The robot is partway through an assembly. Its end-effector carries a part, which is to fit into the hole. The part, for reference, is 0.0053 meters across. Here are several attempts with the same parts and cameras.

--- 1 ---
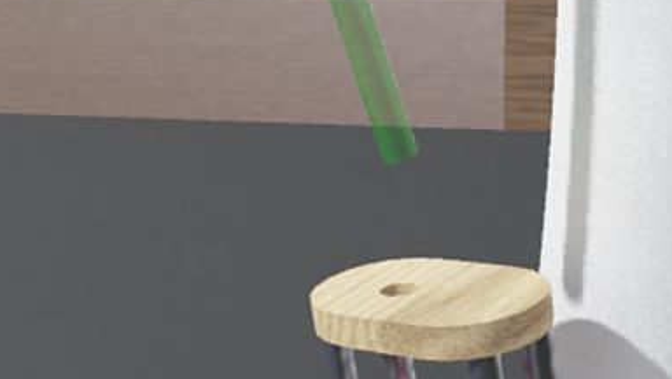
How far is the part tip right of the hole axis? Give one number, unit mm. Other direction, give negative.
3.0
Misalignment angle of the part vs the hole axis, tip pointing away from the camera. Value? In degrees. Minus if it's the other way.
6.4

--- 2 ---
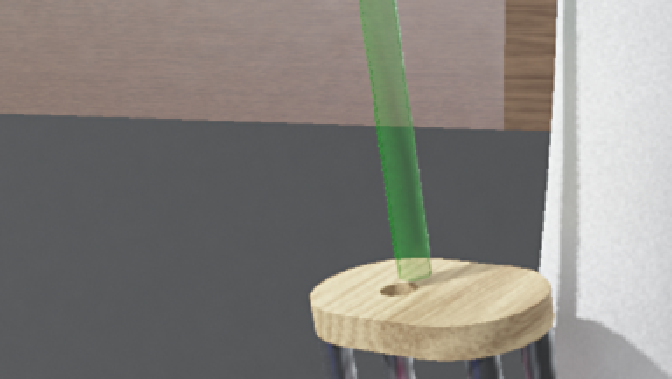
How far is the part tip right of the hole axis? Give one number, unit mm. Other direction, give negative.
2.7
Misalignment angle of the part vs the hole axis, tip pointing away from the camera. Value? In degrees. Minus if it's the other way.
0.1

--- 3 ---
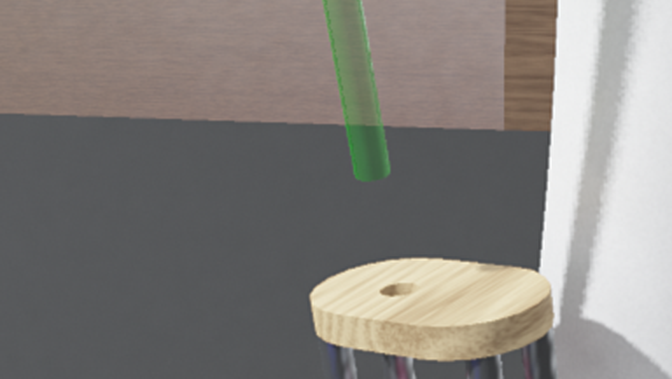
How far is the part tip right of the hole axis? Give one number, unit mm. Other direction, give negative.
-1.4
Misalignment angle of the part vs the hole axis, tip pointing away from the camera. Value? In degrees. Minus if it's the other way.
10.5

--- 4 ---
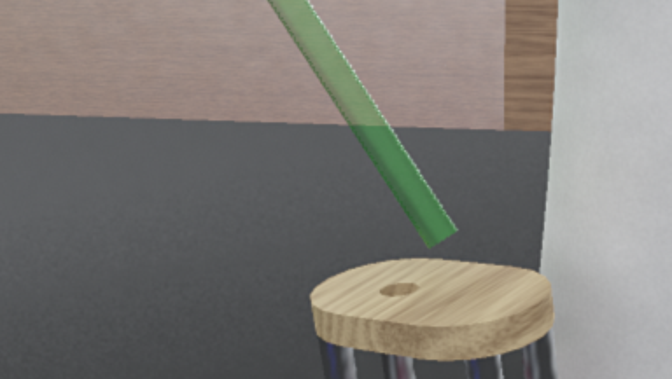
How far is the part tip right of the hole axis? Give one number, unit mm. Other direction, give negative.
7.7
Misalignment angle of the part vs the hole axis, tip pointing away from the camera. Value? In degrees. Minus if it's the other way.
-16.7

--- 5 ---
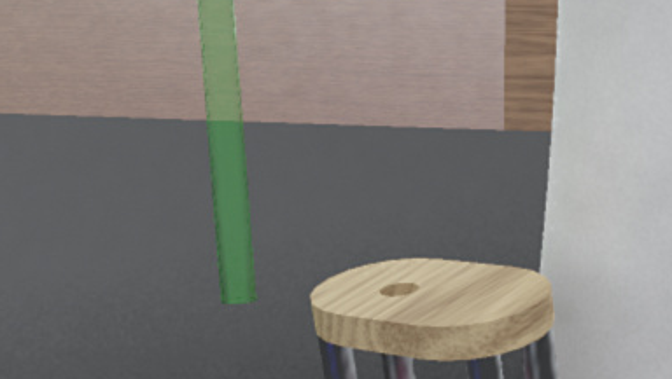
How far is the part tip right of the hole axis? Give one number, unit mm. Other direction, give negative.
-23.9
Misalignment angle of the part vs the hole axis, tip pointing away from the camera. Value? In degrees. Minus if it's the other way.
-9.5

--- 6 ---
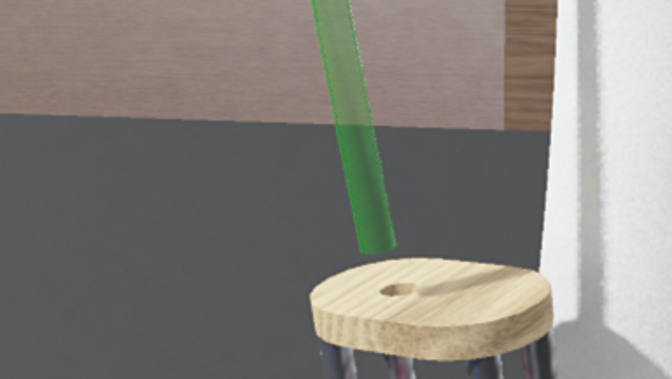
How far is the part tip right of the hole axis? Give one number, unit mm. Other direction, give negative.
-2.1
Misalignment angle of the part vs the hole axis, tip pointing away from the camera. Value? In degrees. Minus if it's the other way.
0.3

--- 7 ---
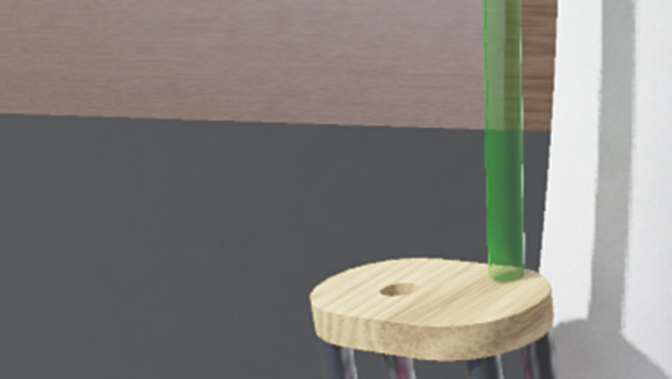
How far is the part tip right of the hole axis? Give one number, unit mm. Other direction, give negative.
16.1
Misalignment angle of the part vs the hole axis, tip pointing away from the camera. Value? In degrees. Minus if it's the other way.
2.2

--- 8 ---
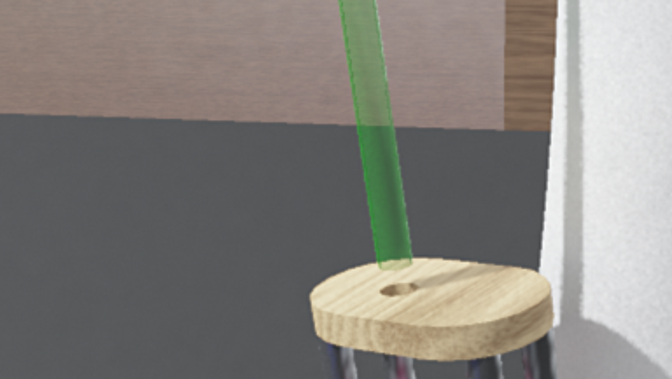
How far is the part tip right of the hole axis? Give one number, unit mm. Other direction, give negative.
0.0
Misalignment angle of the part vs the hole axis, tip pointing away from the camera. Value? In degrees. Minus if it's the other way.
0.0
